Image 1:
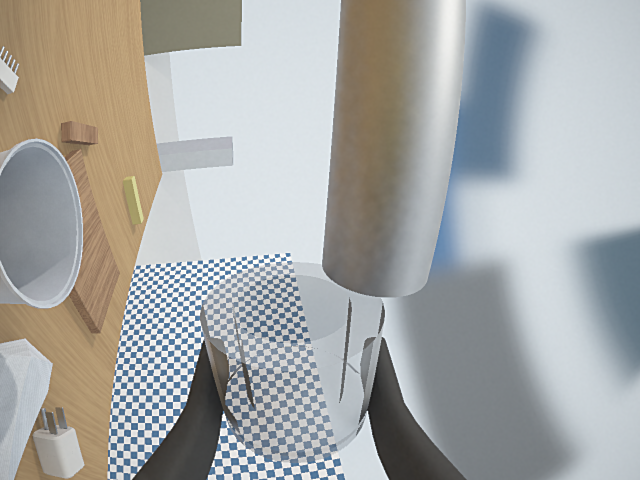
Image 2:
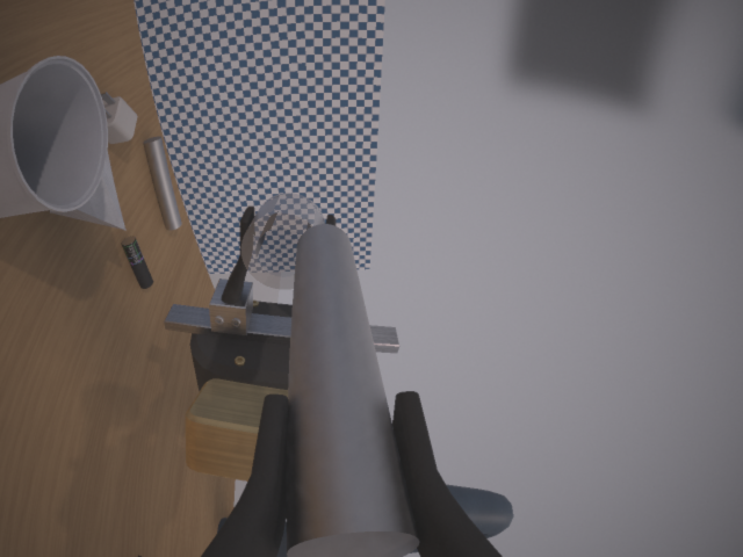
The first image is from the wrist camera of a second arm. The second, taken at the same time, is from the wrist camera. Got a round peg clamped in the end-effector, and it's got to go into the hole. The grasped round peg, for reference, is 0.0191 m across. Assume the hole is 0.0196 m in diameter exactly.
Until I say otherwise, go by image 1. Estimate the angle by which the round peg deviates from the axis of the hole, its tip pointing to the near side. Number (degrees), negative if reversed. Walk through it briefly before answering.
Tip at (375, 267)
30 mm back along its center line: (398, 91)
If it were straight, that would be at (387, 90)
The difference has a component of 0.4 px to the near side
At about 1.1 px/mm, that's 0.4 / 1.1 = 0.4 mm
Its rear end leans asin(0.4 / 30) = 1° that way, so its tip points to the far side
Answer: -1
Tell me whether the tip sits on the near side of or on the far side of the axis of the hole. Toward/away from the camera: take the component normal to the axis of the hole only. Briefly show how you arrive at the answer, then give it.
Image 1: tip at (375, 267), hole at (292, 303)
Image 2: tip at (324, 249), hole at (282, 253)
Let g be the gap along the axis, d the offset away from image 1's camera, and s the offset to the right in image 1
s ≈ 13.9 mm
In image 1 it looks 5.9 mm out along the axis: 0.82 g + 0.56 d - 0.09 s = 5.9
In image 2 it looks -5.1 mm out along the axis: 0.43 g - 0.9 d - 0.03 s = -5.1
Solving: g = 3.9 mm, d = 7.1 mm
Answer: far side
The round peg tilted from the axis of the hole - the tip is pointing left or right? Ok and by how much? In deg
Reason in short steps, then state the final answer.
Tip at (375, 267)
30 mm back along its center line: (398, 91)
If it were straight, that would be at (387, 90)
The difference has a component of 10.3 px right
At about 6.46 px/mm, that's 10.3 / 6.46 = 1.6 mm
Its rear end leans asin(1.6 / 30) = 3° that way, so its tip points left
Answer: 3° left
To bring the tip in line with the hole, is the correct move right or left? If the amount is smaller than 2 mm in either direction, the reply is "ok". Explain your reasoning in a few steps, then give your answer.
Tip at (375, 267), hole at (292, 303)
Gap along the axis ≈ 3.8 mm
Pushed straight in, it lands at (373, 285)
Its miss has a component of 80.1 px right
Scale that way ≈ 5.78 px/mm
Offset = 80.1 / 5.78 = 13.9 mm
Answer: left
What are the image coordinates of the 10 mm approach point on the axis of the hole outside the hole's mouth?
(290, 248)
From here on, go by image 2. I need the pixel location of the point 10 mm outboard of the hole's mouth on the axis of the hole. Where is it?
(278, 265)
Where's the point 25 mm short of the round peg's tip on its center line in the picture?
(326, 287)
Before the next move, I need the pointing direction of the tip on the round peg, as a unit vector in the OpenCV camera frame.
[-0.12, -0.50, 0.86]
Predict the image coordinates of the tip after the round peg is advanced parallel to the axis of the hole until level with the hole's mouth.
(324, 245)
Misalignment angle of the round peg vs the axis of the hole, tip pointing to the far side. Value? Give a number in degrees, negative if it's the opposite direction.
-1
